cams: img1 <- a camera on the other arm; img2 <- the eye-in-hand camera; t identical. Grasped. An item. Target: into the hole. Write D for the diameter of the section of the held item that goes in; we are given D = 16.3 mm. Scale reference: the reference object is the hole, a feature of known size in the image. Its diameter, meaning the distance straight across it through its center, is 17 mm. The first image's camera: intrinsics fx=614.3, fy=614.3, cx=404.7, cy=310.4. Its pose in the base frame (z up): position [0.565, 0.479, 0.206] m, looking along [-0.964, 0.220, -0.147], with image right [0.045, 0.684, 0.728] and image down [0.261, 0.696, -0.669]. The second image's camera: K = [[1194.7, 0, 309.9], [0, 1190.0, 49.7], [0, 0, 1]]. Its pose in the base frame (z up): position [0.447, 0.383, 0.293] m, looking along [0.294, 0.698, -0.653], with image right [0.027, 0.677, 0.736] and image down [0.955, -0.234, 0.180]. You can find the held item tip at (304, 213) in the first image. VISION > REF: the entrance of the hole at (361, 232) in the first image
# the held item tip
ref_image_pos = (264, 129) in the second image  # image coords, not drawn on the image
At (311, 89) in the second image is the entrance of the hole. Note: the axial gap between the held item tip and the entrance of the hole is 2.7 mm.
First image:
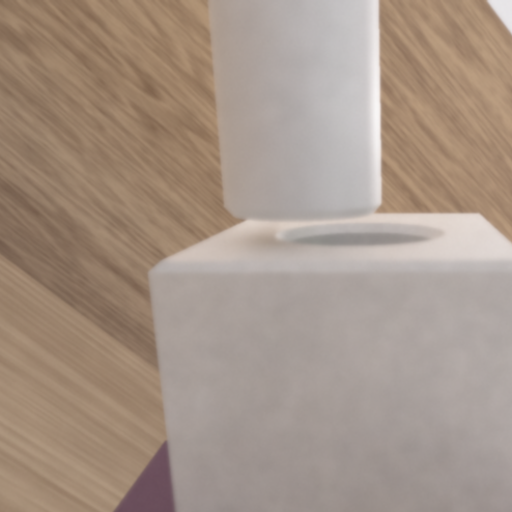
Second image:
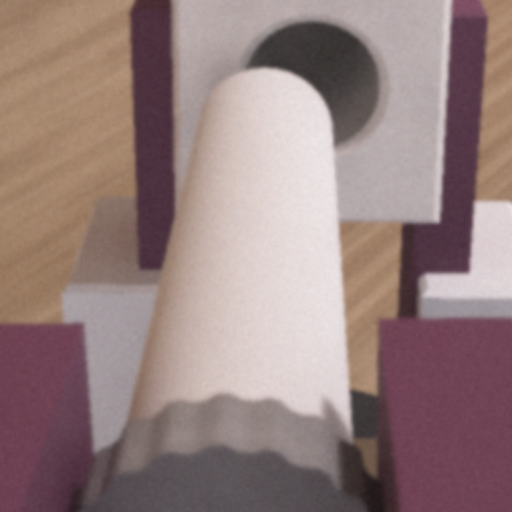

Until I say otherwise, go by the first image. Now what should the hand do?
Move the item 6.1 mm right and 3.6 mm farther from the camera. Then slide it straight in.
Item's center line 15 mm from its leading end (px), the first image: (297, 62)
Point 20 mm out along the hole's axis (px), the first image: (356, 43)
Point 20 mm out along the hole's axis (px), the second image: (313, 150)
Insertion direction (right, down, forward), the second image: [-0.01, -0.29, 0.96]
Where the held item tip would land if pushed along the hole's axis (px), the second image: (265, 121)
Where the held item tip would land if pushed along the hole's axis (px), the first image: (305, 238)
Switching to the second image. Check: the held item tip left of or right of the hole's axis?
Left
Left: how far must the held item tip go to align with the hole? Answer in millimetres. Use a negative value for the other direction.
-5.6
